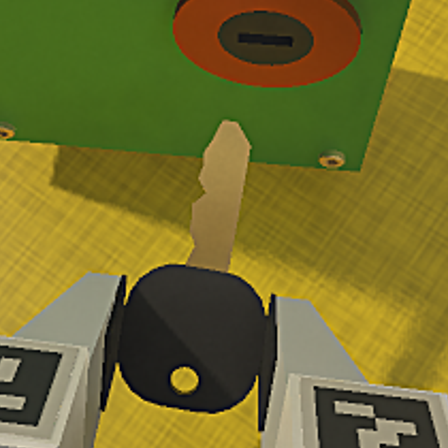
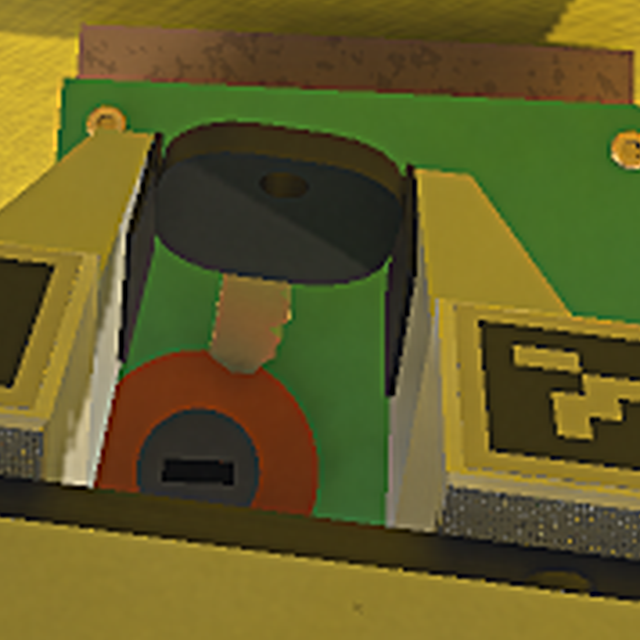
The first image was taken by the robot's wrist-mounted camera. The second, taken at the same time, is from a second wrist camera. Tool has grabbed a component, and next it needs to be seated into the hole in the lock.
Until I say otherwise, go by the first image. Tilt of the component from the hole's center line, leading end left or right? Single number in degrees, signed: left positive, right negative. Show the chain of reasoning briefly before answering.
Leading end at (230, 122)
30 mm back along its center line: (194, 325)
If it were straight, that would be at (205, 321)
The difference has a component of 12.5 px left
At about 7.17 px/mm, that's 12.5 / 7.17 = 1.7 mm
Its tail end leans asin(1.7 / 30) = 3° that way, so its leading end points right
=> -3

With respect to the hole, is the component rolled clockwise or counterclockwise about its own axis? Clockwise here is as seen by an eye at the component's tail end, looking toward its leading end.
Clockwise

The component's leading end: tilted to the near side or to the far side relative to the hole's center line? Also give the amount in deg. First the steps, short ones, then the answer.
If it were straight, the component would be seen about 62° from end-on
It's seen about 83° from end-on
Its tail end leans 83 - 62 = 21° to the far side, so its leading end points to the near side
=> 21° to the near side

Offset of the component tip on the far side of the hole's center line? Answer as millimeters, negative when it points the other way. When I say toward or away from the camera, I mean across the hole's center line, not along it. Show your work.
Leading end at (230, 122), hole at (265, 39)
Gap along the axis ≈ 7.3 mm
Pushed straight in, it lands at (235, 78)
Its miss has a component of 41.9 px to the far side
Scale that way ≈ 3.79 px/mm
Offset = 41.9 / 3.79 = 11.1 mm
=> 11.1

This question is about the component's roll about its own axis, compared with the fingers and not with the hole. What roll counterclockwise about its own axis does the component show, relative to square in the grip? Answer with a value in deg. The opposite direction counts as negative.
0

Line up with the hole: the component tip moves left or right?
Right

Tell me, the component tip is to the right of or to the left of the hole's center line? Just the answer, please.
Left
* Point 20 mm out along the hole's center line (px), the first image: (250, 172)
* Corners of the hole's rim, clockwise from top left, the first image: (238, 32), (293, 36), (292, 46), (238, 42)
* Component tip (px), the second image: (242, 364)
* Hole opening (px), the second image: (198, 471)
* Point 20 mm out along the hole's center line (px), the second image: (191, 470)
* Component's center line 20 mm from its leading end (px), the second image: (262, 272)
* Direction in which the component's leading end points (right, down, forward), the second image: [-0.11, 0.58, 0.81]
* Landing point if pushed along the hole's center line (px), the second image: (242, 369)
